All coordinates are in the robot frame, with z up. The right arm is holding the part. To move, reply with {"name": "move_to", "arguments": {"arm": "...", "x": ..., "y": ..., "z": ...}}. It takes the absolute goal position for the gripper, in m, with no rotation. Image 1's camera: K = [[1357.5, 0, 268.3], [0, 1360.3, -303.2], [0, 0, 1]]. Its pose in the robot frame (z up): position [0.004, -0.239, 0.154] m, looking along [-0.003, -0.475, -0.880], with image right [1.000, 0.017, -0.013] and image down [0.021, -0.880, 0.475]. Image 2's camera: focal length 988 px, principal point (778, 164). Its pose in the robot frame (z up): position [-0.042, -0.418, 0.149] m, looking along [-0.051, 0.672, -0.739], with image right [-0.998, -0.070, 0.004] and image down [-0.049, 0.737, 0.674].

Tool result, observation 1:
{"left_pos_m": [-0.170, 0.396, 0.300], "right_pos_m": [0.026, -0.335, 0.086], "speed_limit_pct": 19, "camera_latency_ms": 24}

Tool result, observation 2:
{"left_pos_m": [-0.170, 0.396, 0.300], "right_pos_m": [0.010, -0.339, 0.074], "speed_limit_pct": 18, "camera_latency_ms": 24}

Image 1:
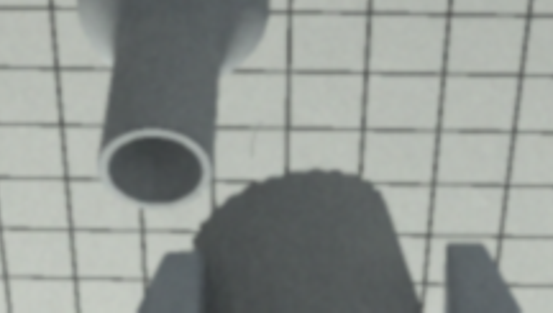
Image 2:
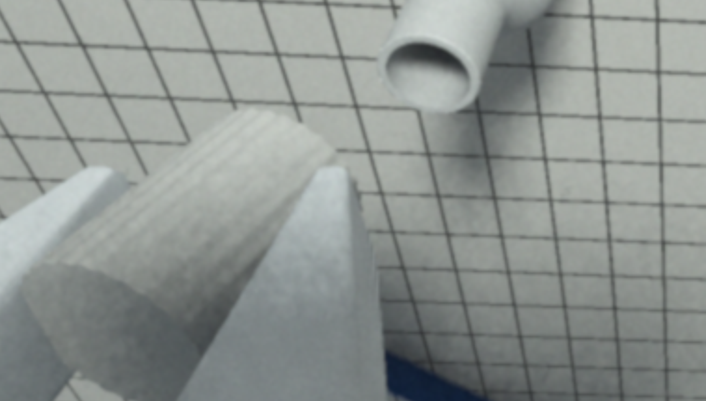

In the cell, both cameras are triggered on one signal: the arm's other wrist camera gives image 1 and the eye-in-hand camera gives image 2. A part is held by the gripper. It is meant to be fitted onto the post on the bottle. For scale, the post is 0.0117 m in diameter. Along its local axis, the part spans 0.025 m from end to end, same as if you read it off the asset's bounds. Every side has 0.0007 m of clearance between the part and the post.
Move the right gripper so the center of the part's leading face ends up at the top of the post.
{"name": "move_to", "arguments": {"arm": "right", "x": -0.003, "y": -0.345, "z": 0.062}}
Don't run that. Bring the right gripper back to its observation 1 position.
{"name": "move_to", "arguments": {"arm": "right", "x": 0.026, "y": -0.335, "z": 0.086}}
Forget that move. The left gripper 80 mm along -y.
{"name": "move_to", "arguments": {"arm": "left", "x": -0.170, "y": 0.316, "z": 0.300}}
